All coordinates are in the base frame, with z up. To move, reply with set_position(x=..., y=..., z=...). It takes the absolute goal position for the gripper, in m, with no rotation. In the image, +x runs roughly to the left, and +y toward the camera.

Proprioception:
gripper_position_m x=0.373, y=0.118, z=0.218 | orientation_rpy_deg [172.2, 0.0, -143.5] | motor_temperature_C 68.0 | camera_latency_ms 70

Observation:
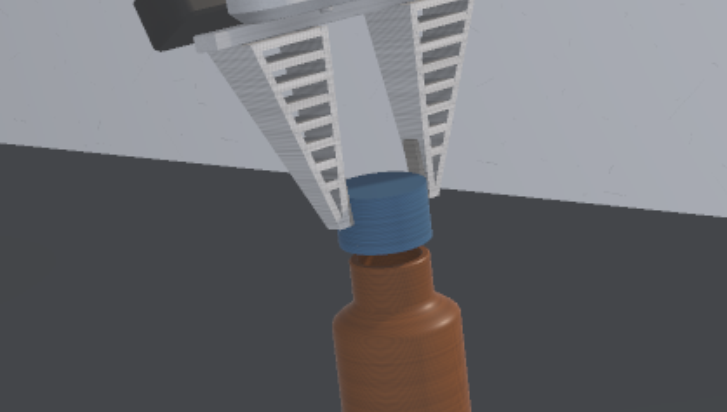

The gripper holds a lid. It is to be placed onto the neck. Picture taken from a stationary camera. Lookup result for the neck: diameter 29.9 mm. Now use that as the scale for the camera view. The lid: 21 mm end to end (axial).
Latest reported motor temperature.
68.0 C
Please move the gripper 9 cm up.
set_position(x=0.373, y=0.118, z=0.308)
